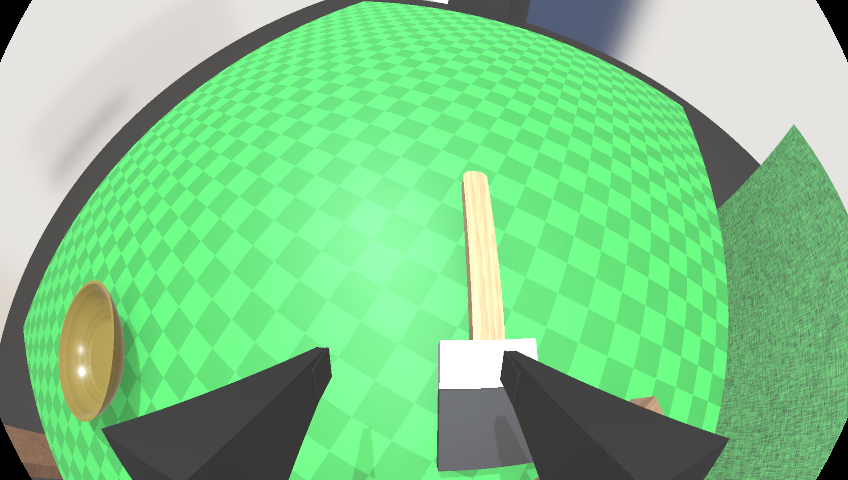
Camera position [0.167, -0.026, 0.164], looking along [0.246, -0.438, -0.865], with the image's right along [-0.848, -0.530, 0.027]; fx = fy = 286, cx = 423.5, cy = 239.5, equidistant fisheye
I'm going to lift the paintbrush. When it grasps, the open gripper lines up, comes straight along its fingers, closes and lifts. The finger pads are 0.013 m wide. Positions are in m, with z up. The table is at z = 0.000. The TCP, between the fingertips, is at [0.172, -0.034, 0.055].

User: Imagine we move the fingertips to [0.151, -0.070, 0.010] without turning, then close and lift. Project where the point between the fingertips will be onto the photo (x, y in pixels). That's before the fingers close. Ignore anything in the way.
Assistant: [483, 337]

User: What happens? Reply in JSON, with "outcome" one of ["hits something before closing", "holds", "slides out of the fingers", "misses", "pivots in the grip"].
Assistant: {"outcome": "holds"}

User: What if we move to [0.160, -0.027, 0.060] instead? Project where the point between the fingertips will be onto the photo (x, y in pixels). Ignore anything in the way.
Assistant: [435, 400]

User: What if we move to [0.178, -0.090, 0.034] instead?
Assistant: [466, 267]
